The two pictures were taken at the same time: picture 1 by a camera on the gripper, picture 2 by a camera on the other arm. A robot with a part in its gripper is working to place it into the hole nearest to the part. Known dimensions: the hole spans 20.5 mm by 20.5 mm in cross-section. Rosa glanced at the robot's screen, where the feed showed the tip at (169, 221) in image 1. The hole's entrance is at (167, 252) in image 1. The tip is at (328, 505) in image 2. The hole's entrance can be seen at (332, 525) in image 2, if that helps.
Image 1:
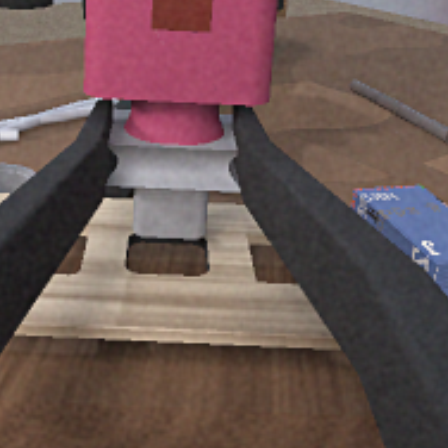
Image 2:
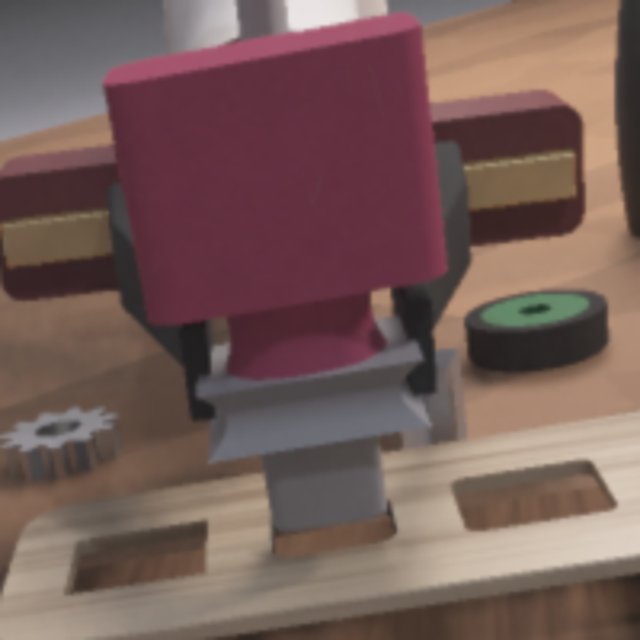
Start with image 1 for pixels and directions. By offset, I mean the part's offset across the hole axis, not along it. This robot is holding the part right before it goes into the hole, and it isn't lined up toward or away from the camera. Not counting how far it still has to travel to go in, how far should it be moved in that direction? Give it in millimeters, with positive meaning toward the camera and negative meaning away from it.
+5.6 mm
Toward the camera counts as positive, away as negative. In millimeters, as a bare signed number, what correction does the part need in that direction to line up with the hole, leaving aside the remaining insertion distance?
5.6
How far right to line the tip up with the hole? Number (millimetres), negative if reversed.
0.0
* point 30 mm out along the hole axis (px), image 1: (173, 143)
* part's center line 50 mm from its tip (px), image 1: (179, 38)
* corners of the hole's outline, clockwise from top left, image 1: (130, 231), (205, 235), (208, 276), (125, 272)
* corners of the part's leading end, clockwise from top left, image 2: (273, 494), (377, 478), (386, 517), (276, 534)
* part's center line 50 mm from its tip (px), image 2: (282, 201)
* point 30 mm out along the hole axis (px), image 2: (306, 355)
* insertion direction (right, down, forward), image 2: [0.17, 0.88, 0.45]
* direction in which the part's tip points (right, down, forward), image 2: [0.17, 0.88, 0.45]
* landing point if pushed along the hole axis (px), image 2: (333, 538)
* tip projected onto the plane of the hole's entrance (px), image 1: (168, 242)
